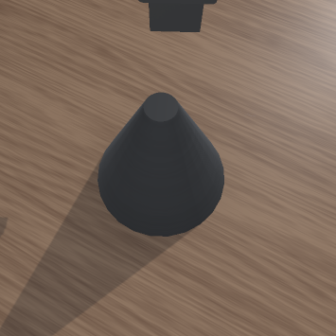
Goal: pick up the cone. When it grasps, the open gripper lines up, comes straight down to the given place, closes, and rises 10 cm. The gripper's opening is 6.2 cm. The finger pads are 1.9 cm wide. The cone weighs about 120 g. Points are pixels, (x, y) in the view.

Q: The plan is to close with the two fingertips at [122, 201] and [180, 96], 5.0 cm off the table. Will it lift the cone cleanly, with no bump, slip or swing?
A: Yes
